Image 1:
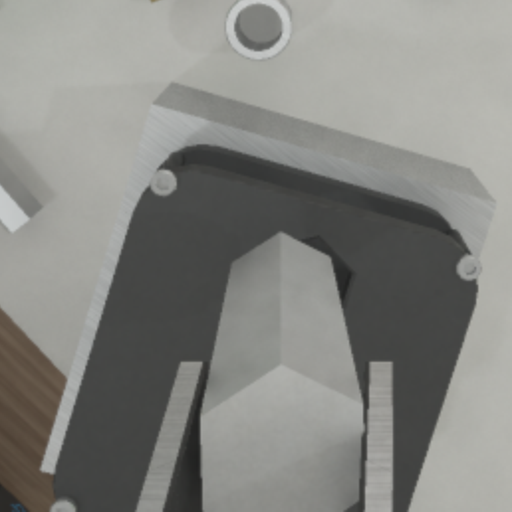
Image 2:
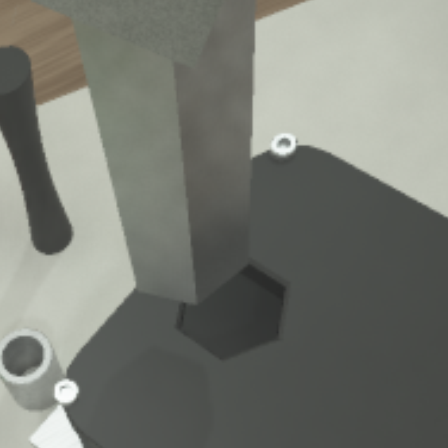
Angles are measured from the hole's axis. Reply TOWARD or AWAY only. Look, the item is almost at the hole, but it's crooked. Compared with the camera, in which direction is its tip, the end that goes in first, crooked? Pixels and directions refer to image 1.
AWAY
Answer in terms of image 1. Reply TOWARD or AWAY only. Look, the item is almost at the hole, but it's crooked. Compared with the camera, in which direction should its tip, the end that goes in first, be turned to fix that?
TOWARD
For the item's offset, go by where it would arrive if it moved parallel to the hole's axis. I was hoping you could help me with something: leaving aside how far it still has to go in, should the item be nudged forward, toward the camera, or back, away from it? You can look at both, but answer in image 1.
back
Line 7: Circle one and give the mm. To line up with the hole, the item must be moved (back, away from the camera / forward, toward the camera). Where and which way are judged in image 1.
Back, away from the camera, 10.2 mm
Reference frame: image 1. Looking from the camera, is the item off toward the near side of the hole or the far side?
Near side
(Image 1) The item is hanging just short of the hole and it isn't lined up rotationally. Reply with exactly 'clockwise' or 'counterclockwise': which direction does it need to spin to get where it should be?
clockwise
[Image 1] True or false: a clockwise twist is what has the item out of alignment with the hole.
False
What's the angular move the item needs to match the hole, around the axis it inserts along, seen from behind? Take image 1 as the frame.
18.7 degrees clockwise
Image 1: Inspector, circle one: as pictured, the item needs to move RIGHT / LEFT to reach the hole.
Right
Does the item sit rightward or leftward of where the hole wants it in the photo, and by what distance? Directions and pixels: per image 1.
Leftward, 5.1 mm
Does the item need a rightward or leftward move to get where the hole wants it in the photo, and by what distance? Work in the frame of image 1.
Rightward, 5.1 mm
